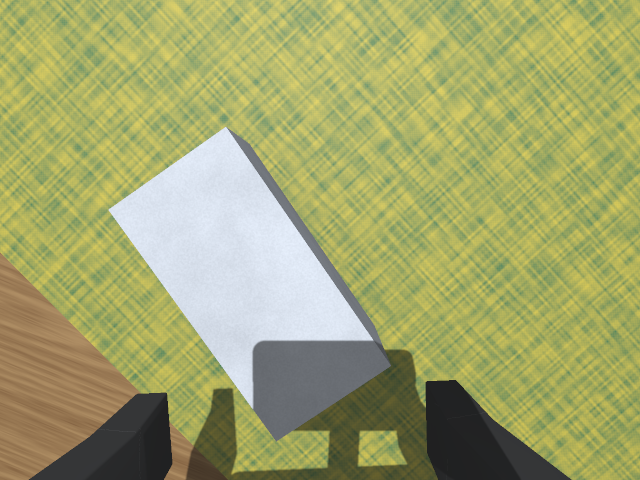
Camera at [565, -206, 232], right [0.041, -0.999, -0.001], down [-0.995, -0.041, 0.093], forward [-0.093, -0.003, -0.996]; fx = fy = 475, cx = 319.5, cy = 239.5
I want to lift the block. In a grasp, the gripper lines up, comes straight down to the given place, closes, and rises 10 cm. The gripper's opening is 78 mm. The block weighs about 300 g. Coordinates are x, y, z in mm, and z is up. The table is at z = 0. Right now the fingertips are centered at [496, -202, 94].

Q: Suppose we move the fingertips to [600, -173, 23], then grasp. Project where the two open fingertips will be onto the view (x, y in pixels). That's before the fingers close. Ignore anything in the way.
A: [157, 116] and [337, 108]

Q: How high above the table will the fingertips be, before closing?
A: 23 mm

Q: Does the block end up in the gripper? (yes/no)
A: no

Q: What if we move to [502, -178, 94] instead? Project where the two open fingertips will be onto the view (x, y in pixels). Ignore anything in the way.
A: [90, 407] and [347, 396]

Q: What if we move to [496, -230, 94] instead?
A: [261, 432] and [517, 421]
